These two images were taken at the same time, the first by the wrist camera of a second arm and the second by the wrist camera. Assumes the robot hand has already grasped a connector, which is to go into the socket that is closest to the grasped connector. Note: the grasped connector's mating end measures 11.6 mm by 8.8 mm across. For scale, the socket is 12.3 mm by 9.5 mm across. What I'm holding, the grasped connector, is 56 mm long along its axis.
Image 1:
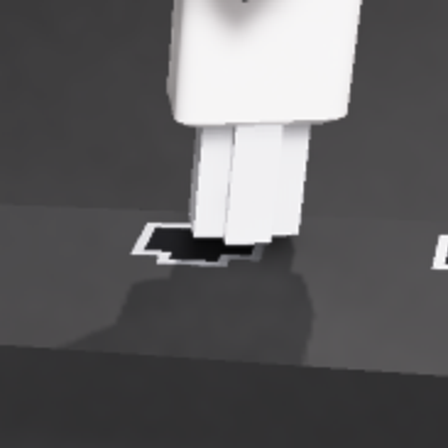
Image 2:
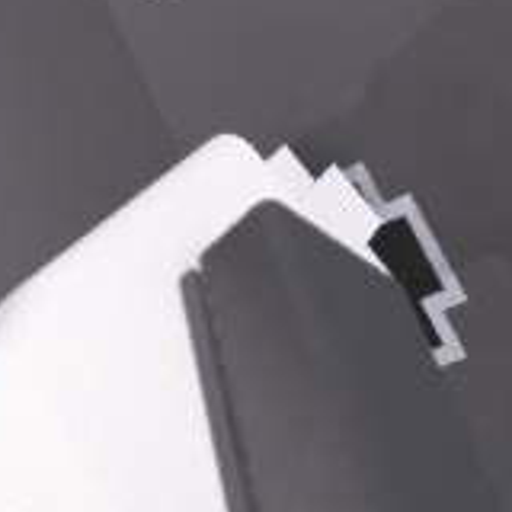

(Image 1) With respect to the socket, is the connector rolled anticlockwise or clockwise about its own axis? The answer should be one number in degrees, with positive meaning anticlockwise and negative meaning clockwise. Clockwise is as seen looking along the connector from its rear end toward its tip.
15

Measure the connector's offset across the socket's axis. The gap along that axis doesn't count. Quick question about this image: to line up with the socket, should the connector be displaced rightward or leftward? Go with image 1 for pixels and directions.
It should be displaced leftward.

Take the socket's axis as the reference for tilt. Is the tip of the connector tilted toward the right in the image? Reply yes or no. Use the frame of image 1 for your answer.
no

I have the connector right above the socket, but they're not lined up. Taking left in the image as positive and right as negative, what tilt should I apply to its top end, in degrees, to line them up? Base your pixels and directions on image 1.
2°
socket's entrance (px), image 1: (201, 241)
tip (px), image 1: (242, 226)
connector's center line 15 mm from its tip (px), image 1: (254, 105)
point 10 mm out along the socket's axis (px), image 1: (205, 162)
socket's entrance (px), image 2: (359, 279)
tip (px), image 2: (309, 236)
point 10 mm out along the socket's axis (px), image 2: (332, 327)
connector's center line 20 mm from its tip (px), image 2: (237, 320)
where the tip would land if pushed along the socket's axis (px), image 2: (313, 230)
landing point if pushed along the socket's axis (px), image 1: (241, 237)

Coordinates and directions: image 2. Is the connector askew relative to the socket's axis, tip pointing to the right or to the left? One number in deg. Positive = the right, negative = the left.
1

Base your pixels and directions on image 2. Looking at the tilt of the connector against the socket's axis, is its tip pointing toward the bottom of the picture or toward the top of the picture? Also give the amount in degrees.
2° down

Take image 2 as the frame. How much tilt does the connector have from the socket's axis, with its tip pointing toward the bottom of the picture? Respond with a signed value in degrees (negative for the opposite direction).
2
